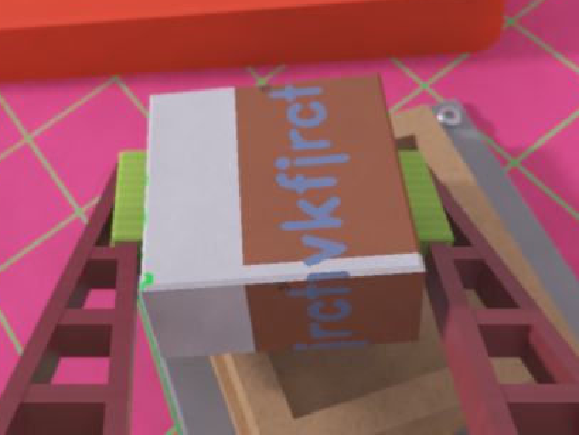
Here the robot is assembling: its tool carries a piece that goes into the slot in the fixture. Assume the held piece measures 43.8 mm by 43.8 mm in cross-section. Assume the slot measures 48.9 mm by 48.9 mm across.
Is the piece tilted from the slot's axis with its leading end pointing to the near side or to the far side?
near side
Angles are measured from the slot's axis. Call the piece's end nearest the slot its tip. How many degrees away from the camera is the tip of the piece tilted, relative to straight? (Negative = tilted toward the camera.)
-4°
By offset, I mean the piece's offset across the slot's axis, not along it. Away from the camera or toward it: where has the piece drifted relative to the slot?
Toward it
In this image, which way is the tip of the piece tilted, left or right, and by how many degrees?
Right, 10 degrees
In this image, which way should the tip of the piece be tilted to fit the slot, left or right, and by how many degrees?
Left, 10 degrees
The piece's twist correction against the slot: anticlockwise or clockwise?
The twist correction is anticlockwise.
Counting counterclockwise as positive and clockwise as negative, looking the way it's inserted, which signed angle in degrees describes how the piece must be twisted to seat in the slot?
18°
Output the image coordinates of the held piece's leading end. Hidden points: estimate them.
(278, 246)
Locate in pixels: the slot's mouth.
(361, 260)
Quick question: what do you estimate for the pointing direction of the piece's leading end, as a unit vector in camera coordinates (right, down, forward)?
[0.14, 0.71, 0.69]
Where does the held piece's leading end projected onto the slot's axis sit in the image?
(366, 243)
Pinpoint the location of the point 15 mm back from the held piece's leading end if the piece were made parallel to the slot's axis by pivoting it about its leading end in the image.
(286, 204)
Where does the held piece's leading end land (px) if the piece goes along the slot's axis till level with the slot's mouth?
(275, 263)
